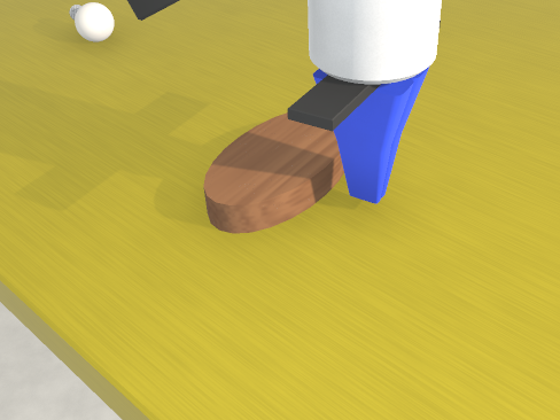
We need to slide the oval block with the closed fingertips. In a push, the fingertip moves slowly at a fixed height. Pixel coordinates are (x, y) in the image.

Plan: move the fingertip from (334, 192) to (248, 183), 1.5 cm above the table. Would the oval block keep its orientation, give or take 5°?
No
